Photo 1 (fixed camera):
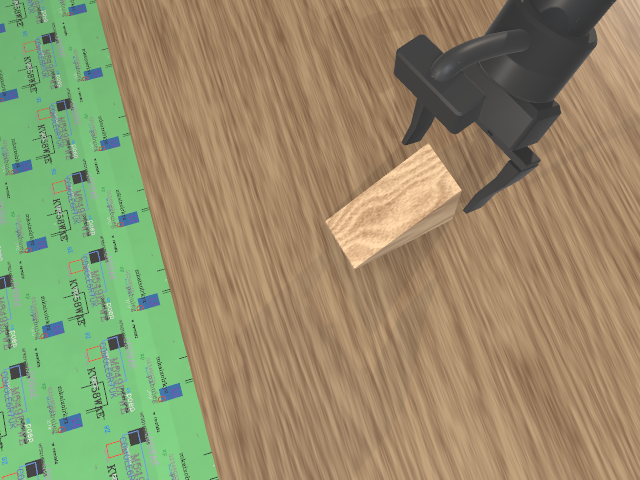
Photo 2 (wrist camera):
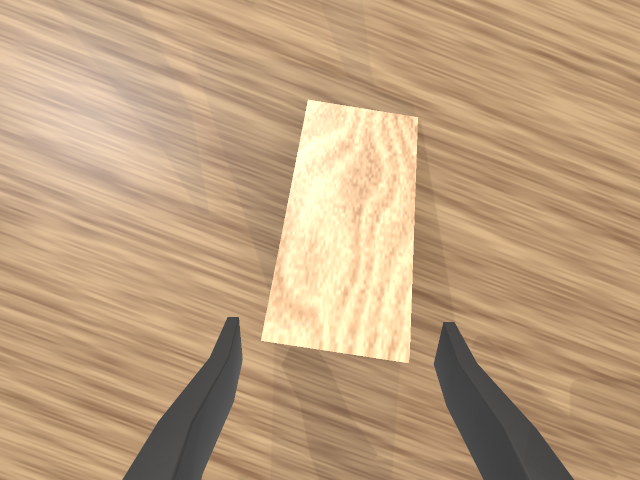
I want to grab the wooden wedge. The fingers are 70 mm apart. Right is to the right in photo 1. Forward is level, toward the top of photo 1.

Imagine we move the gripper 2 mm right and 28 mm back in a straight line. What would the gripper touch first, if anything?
The wooden wedge
